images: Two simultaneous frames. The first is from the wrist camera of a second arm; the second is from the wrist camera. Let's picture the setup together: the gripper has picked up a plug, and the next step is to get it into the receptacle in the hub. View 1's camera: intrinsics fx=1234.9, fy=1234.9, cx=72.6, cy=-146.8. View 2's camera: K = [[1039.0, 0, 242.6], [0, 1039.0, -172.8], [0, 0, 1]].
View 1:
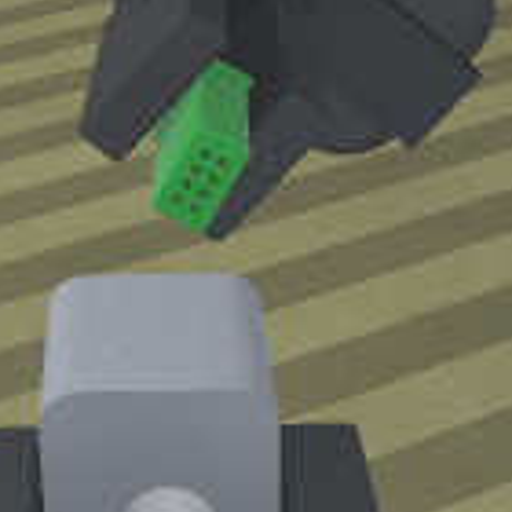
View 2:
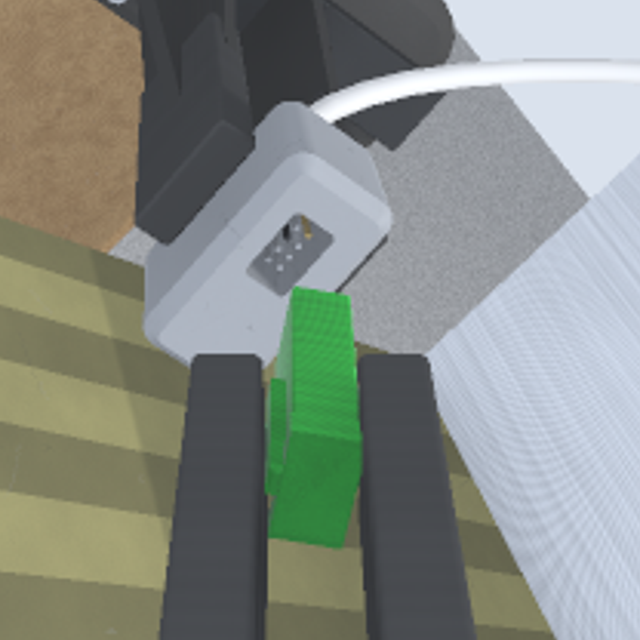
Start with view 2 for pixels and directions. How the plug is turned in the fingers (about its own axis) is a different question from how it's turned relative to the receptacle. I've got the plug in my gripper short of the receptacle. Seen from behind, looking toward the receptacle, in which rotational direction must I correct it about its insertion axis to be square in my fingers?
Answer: Counter-clockwise
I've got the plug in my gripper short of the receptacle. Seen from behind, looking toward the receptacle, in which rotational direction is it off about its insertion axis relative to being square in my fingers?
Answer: Clockwise
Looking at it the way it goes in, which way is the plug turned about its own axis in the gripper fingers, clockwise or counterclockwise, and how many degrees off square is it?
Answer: 12° clockwise
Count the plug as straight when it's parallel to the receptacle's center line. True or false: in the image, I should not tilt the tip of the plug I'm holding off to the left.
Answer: False
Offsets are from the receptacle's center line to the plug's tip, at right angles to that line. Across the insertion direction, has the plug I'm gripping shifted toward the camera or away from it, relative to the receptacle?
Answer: It has shifted toward the camera.
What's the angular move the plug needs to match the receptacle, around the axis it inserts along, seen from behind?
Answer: 30 degrees clockwise
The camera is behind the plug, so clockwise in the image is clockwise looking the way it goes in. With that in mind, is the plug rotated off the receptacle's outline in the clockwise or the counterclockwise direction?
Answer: It's rotated off in the counterclockwise direction.
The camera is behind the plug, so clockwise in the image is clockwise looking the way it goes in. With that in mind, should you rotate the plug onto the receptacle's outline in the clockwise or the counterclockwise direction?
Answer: Rotate it in the clockwise direction.
